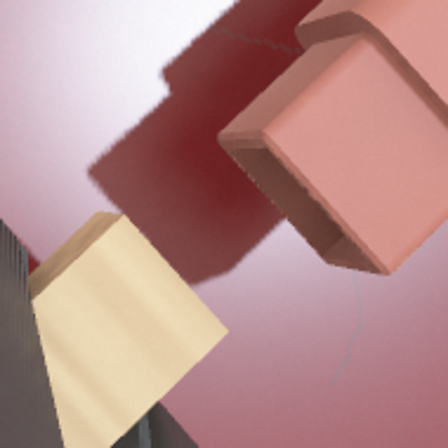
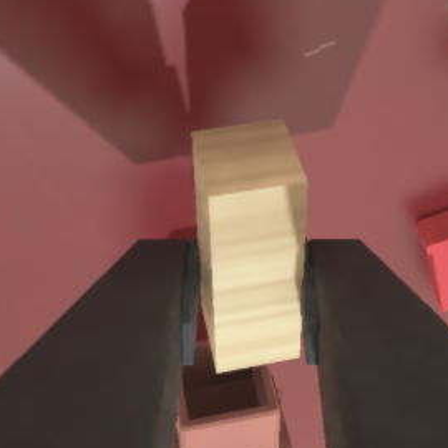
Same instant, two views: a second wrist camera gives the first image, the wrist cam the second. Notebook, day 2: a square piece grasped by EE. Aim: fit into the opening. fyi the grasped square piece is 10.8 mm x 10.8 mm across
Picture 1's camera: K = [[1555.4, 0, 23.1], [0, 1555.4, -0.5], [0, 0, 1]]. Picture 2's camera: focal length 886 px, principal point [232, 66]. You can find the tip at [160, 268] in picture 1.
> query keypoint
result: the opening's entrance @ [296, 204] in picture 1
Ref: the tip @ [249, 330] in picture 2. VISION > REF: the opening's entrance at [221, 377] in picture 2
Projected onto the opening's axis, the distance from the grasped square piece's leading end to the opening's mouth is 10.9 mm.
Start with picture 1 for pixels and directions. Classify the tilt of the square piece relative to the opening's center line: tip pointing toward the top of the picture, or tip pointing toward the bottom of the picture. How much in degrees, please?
0°

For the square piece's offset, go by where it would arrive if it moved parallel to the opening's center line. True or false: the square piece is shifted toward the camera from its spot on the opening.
True

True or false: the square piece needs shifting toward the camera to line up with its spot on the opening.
False

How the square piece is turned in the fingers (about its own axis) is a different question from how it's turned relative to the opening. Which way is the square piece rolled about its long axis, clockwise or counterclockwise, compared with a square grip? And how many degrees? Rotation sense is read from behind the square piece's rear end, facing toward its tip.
counterclockwise, 12°
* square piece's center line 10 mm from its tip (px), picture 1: [59, 364]
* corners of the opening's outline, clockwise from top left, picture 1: [227, 149], [267, 147], [371, 265], [322, 256]
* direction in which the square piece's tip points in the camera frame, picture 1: [0.74, -0.66, 0.16]
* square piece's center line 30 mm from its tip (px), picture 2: [247, 163]
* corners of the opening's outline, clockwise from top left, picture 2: [176, 351], [252, 337], [269, 405], [188, 420]
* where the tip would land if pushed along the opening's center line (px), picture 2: [249, 379]
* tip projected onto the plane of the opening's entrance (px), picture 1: [266, 167]
